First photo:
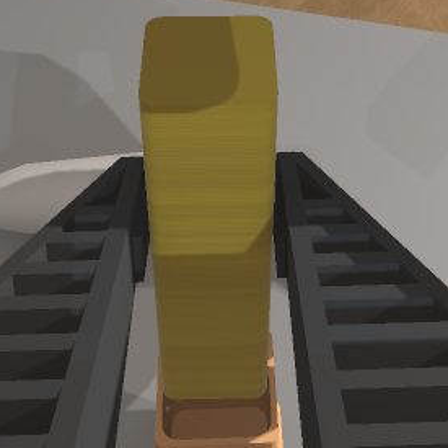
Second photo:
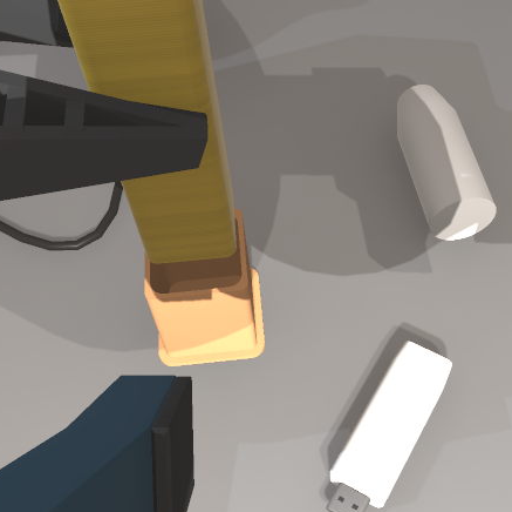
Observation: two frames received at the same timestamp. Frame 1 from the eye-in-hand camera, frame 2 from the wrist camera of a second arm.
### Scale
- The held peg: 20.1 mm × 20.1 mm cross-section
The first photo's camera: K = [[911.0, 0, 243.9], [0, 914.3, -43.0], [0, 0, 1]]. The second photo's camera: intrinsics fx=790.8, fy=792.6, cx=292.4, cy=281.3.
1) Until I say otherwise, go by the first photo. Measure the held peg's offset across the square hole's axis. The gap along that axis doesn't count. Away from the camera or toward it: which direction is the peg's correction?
Toward the camera.

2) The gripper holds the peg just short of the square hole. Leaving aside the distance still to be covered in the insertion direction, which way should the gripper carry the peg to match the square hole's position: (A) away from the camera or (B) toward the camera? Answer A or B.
B
